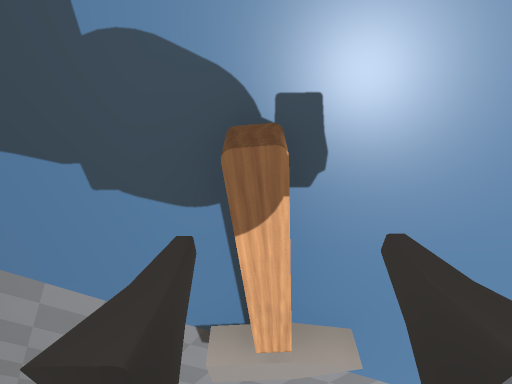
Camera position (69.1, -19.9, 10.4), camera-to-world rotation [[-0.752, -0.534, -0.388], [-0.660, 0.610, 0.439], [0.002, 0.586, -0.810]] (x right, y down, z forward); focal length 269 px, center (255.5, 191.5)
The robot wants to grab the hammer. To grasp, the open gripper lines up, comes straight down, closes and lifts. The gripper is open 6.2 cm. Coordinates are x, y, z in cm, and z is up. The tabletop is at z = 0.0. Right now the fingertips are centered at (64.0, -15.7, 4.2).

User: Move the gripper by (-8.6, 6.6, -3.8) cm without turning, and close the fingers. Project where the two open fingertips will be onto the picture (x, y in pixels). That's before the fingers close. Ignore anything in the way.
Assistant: (257, 312) and (349, 311)

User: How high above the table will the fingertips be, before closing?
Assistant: 0.4 cm

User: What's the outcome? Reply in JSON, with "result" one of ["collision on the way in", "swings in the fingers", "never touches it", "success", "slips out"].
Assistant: {"result": "collision on the way in"}

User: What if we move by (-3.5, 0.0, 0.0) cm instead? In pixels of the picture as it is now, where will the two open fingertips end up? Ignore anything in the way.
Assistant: (272, 286) and (436, 284)

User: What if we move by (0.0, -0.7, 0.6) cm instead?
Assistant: (203, 248) and (411, 245)

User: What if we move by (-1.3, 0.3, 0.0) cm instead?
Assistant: (221, 266) and (396, 264)

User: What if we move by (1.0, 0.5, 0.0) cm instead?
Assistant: (159, 238) and (352, 235)

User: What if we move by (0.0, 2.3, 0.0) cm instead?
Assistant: (159, 277) and (328, 275)

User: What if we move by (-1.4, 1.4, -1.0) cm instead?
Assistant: (209, 259) and (362, 258)
